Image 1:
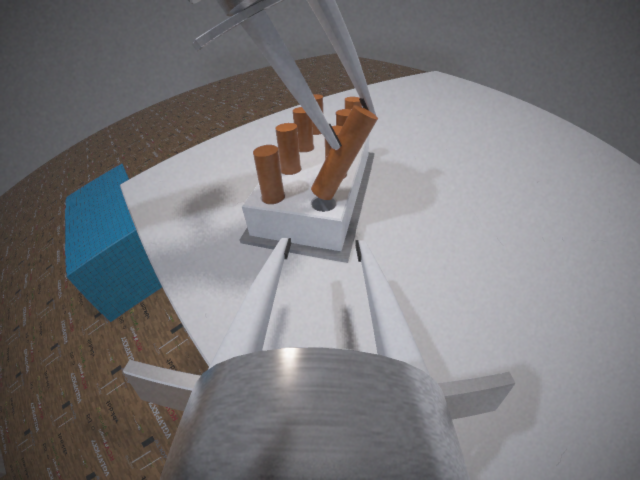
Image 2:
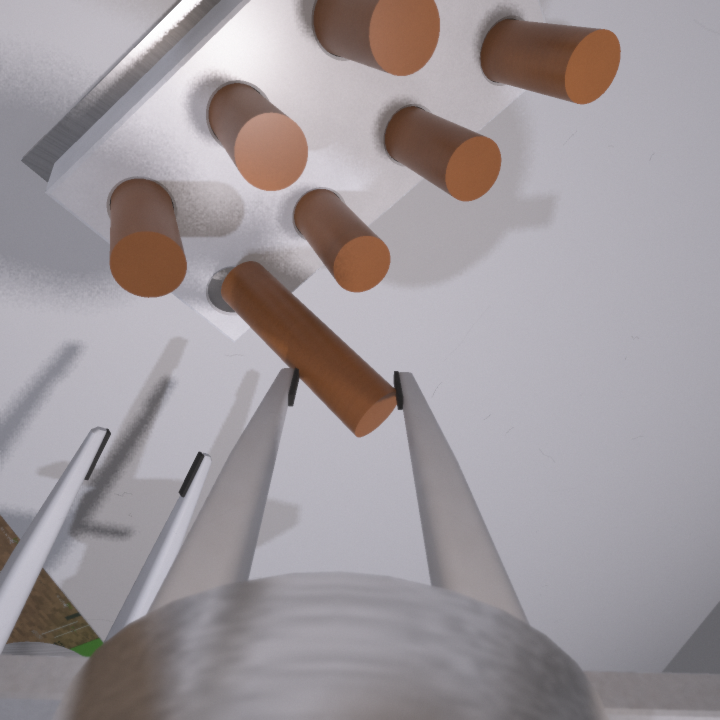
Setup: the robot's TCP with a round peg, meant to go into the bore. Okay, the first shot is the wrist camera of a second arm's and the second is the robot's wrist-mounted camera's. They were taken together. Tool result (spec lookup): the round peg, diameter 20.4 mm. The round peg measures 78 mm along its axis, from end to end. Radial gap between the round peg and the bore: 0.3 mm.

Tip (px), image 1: (322, 192)
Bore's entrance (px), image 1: (324, 202)
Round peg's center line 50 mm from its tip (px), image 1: (348, 143)
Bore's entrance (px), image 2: (234, 291)
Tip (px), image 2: (243, 283)
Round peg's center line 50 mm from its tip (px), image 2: (323, 361)
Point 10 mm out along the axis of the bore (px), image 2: (238, 303)
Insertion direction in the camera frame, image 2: [-0.35, -0.56, 0.75]
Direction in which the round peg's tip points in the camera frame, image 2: [-0.66, -0.62, 0.42]
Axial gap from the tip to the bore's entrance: 6 mm
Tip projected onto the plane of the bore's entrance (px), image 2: (240, 276)
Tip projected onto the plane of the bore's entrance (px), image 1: (322, 198)

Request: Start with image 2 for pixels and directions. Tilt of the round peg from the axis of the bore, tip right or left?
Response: Left

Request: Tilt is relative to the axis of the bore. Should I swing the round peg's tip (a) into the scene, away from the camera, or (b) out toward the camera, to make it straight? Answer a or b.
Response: a

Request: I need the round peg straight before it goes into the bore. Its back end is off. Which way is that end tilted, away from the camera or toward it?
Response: Away from the camera.

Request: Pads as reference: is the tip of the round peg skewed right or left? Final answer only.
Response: Left

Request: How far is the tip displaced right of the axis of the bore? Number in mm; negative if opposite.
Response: 4

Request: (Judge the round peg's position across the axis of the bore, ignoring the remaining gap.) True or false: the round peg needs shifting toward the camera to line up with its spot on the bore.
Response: False

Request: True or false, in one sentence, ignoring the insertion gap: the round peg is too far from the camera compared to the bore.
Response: False, it is not too far from the camera.

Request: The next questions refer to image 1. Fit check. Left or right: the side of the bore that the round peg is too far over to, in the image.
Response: Left

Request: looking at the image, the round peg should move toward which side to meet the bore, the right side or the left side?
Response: the right side

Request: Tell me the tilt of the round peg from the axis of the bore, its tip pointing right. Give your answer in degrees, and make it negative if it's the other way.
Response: -26

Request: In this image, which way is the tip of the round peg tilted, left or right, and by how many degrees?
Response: Left, 26 degrees
